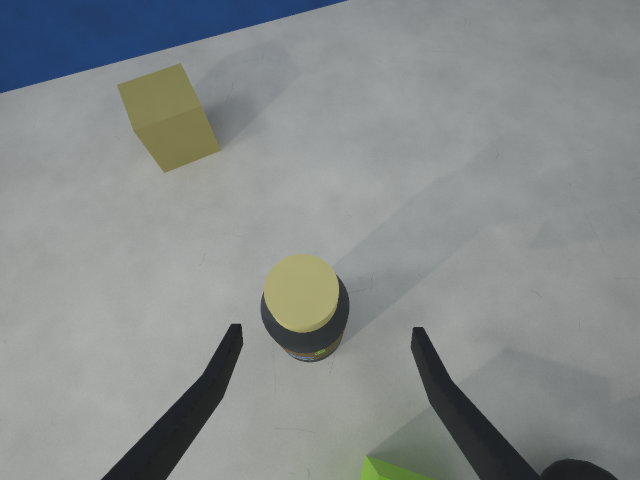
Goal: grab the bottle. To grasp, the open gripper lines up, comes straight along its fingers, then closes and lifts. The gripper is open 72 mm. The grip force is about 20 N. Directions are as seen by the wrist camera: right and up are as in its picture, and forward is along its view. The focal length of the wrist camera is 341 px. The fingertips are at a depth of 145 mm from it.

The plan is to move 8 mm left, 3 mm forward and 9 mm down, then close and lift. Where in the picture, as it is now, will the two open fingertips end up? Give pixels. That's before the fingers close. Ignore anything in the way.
(226, 353) and (392, 356)

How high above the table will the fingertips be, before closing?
49 mm

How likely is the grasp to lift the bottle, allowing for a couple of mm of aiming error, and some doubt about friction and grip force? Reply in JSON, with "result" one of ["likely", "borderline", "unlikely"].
{"result": "unlikely"}

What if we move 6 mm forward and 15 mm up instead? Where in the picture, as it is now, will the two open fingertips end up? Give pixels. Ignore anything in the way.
(245, 297) and (408, 300)

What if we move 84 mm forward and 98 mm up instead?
(270, 155) and (377, 156)

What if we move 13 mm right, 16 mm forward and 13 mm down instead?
(277, 351) and (429, 355)

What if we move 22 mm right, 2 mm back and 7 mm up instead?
(292, 319) and (465, 323)

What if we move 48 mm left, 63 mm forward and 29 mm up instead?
(187, 259) and (304, 261)

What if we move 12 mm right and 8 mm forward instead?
(273, 330) and (434, 333)

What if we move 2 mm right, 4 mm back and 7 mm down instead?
(244, 354) and (418, 357)
